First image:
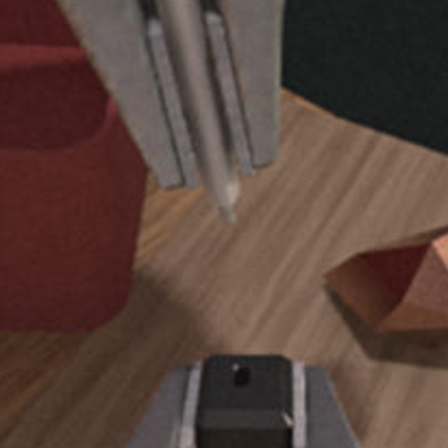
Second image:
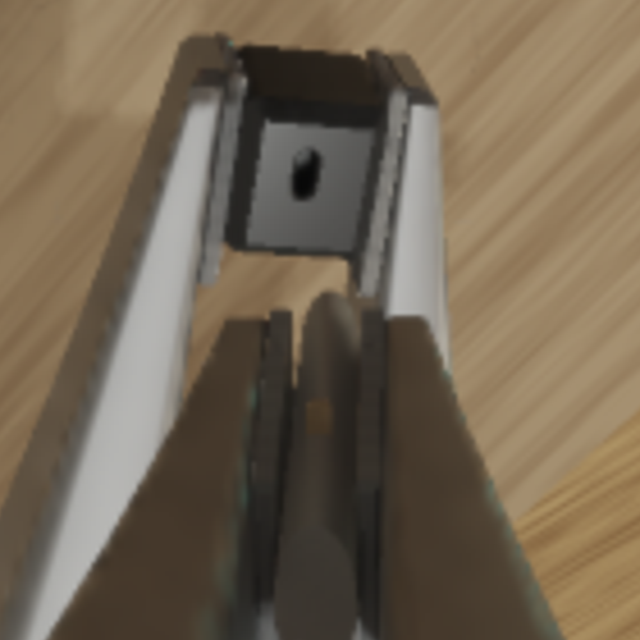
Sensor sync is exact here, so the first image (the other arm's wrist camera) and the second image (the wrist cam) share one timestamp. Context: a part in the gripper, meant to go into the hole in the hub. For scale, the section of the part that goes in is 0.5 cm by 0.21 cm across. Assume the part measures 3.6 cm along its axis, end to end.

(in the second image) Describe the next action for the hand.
Swing the part's tail end 11 degrees right, pivoting on its tip. Twist it 11 degrees clockwise, as seen from its tail end. Shift the part 1 mm right and 1 mm farther from the camera. Then slide it straight in.
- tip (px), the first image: (227, 214)
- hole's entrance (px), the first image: (241, 375)
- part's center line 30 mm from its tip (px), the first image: (183, 23)
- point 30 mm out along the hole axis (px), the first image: (237, 207)
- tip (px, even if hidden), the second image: (332, 317)
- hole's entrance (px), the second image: (305, 175)
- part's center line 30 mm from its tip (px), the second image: (319, 547)
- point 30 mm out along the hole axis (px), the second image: (351, 325)
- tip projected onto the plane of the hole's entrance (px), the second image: (291, 174)
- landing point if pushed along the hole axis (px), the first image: (232, 375)
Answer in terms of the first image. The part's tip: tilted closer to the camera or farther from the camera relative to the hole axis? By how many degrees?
farther, 4 degrees
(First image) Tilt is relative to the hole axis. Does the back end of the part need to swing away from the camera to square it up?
Yes
